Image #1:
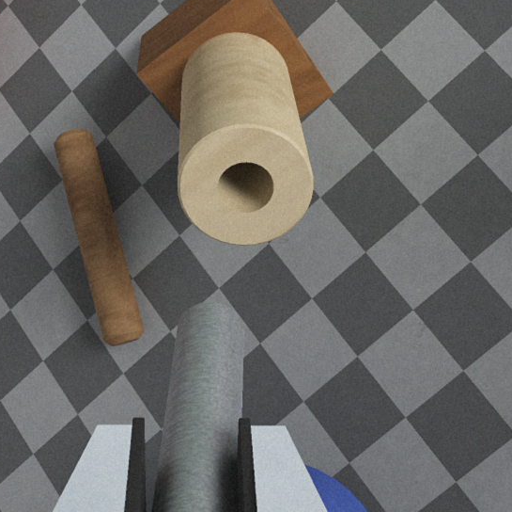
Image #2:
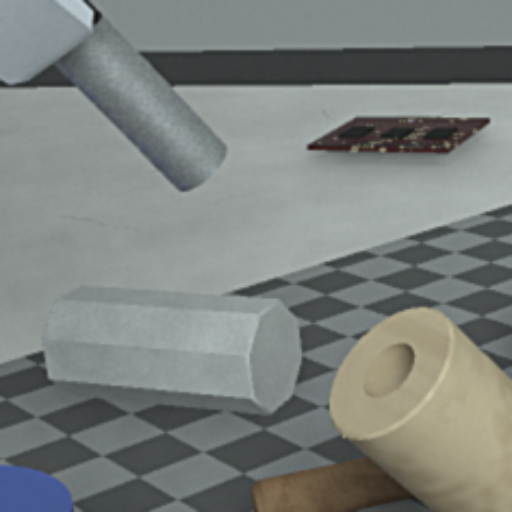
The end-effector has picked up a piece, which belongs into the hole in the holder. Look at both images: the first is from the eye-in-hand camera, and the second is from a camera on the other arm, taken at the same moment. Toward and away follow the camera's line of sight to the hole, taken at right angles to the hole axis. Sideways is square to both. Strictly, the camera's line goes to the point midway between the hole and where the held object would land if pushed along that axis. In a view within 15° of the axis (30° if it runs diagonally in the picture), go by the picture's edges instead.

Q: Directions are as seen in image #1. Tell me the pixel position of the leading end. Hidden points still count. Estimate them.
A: (210, 330)

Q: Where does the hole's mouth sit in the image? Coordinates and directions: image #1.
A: (245, 187)

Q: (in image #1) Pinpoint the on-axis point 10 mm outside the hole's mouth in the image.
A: (248, 222)

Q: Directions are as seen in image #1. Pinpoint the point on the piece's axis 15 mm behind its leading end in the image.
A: (203, 420)

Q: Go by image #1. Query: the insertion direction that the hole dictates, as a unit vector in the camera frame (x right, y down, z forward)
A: [-0.01, -0.42, 0.91]

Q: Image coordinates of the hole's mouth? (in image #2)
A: (388, 370)

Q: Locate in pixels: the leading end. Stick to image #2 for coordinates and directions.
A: (201, 167)

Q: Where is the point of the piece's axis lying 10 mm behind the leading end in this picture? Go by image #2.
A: (141, 104)

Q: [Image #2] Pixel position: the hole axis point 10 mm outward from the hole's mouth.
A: (337, 323)

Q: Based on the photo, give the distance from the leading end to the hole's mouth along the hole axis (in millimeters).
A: 34

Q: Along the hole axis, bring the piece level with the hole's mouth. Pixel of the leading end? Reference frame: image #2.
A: (388, 339)

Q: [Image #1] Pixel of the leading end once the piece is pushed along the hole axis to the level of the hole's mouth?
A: (208, 187)

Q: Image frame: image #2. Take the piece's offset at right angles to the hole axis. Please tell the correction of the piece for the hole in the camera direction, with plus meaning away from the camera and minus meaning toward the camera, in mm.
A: -5 mm

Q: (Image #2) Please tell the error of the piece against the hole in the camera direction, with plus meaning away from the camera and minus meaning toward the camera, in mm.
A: +5 mm

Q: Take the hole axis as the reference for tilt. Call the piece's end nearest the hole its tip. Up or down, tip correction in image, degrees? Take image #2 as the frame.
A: Up 3.0°

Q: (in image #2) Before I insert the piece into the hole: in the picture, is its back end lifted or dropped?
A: Lifted

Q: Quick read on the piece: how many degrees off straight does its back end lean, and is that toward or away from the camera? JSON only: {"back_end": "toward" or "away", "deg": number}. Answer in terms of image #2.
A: {"back_end": "away", "deg": 2.1}

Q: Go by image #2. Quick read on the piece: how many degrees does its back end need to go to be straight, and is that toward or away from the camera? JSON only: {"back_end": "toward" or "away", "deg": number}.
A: {"back_end": "toward", "deg": 2.1}

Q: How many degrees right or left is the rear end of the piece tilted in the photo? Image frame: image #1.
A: 3.2° left.
